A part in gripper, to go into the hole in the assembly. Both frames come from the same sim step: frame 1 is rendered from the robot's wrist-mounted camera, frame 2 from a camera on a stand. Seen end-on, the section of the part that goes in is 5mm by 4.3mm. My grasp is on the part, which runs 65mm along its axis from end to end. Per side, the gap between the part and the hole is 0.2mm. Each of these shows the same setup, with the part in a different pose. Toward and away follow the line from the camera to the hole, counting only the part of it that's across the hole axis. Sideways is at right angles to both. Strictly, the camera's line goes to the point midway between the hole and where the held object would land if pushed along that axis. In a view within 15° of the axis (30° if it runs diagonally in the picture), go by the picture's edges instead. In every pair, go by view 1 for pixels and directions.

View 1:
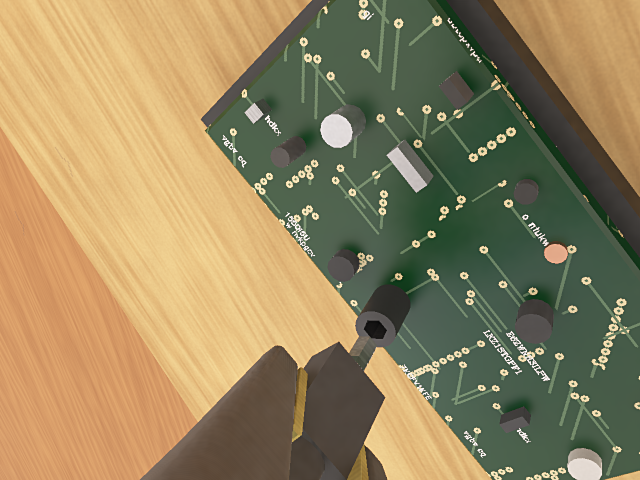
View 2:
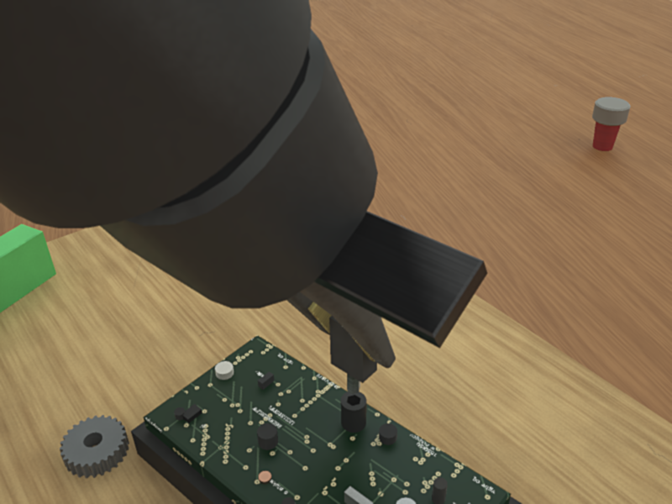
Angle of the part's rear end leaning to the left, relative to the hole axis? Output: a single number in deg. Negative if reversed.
0
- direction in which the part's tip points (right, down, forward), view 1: [0.39, -0.42, 0.82]

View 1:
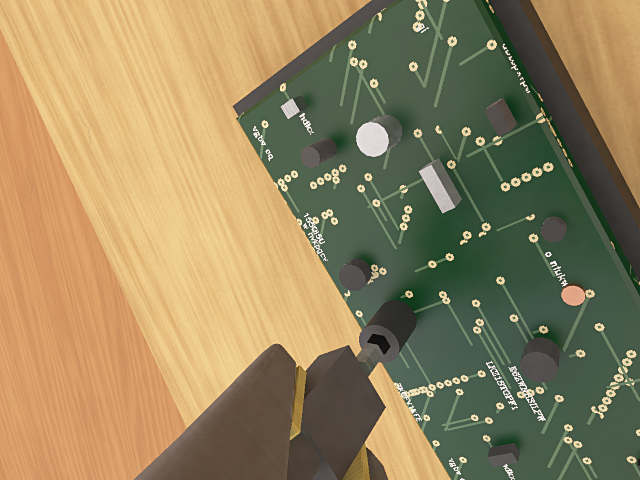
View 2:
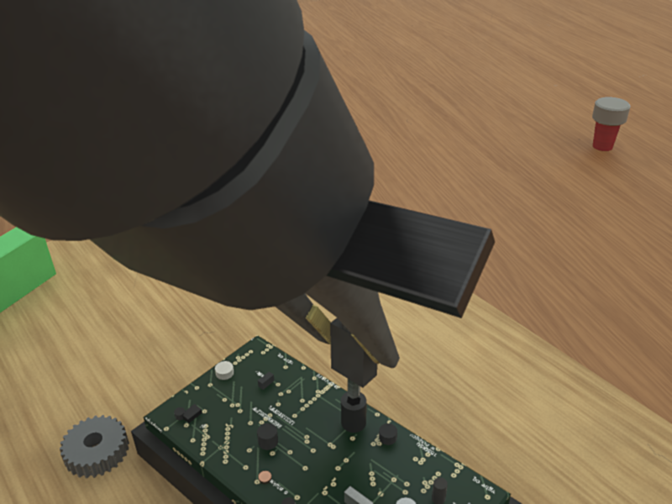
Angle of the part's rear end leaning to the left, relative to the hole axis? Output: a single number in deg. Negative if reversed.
0
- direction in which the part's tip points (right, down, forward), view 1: [0.45, -0.36, 0.82]

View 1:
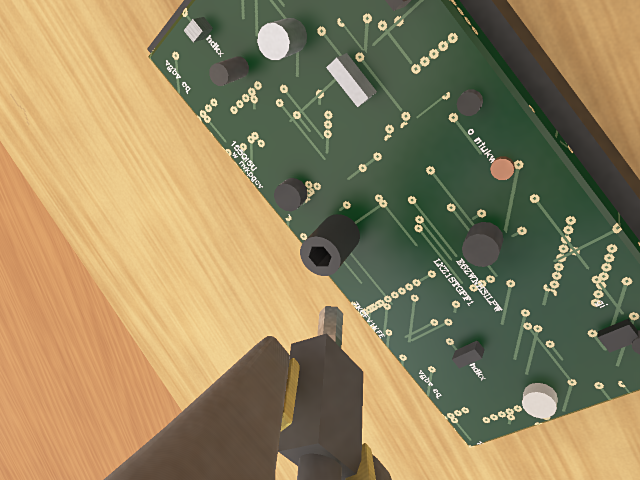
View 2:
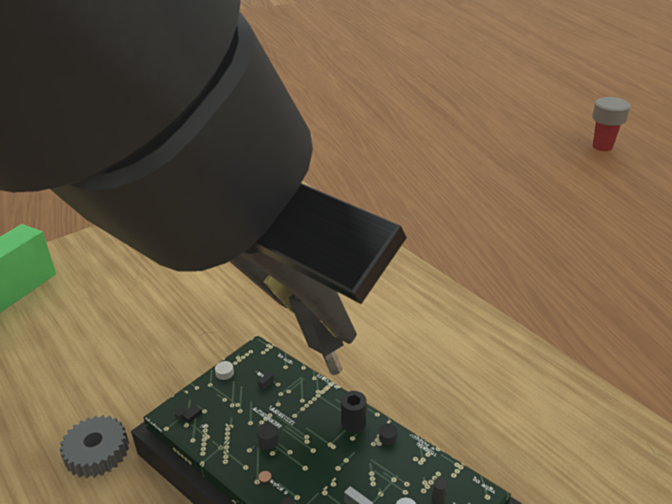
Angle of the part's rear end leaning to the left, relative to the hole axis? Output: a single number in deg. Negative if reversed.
-25
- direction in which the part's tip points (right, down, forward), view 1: [0.07, -0.72, 0.69]
